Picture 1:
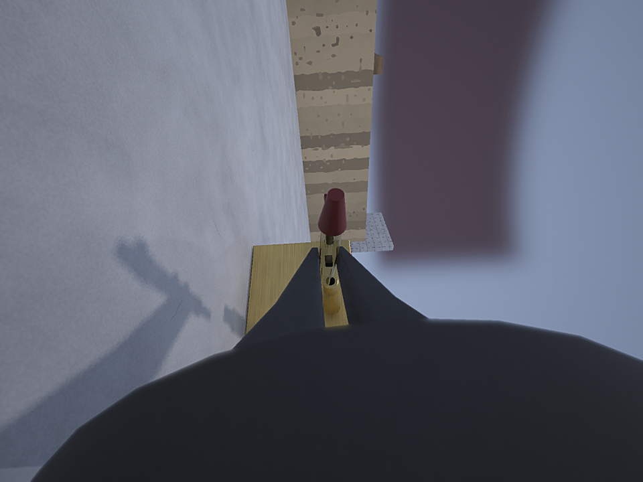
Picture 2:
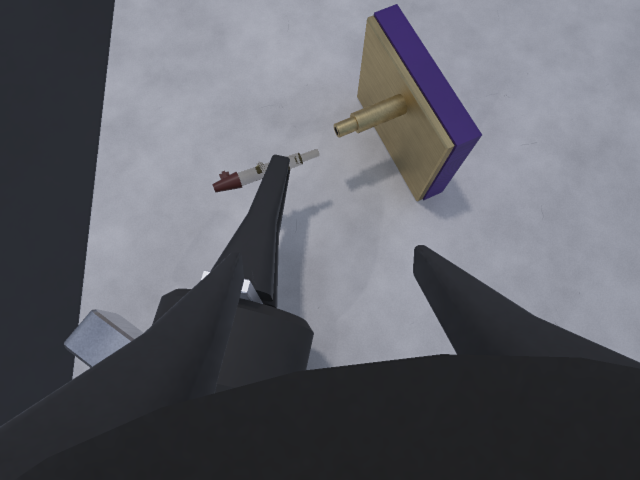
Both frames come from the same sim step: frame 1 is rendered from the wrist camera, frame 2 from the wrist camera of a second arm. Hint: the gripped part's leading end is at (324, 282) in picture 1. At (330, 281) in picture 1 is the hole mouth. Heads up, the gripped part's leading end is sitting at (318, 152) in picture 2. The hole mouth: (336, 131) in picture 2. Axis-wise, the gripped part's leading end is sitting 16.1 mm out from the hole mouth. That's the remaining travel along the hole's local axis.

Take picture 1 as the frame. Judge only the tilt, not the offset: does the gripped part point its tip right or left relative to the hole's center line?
left

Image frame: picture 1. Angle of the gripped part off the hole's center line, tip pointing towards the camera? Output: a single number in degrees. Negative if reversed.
1

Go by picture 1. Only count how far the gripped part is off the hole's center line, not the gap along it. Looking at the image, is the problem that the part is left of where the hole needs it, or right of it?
It's left of it.

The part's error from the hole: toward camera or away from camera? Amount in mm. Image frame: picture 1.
Toward camera, 7 mm.

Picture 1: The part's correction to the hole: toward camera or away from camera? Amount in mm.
Away from camera, 7 mm.

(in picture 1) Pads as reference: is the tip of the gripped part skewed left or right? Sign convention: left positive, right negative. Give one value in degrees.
2
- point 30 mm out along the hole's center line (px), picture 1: (329, 257)
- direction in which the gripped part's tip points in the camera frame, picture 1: [-0.04, 0.53, 0.84]
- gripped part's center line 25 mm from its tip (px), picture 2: (281, 165)
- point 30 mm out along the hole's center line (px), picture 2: (293, 148)
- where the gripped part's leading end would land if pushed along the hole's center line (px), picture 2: (341, 142)
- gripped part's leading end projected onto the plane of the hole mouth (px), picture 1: (325, 293)

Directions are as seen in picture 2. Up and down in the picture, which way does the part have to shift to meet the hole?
Up

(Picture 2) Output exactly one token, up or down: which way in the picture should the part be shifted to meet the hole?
up

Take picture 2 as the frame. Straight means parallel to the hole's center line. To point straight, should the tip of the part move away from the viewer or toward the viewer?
toward

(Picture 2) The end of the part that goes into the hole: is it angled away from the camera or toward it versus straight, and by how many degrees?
Away from the camera, 4°
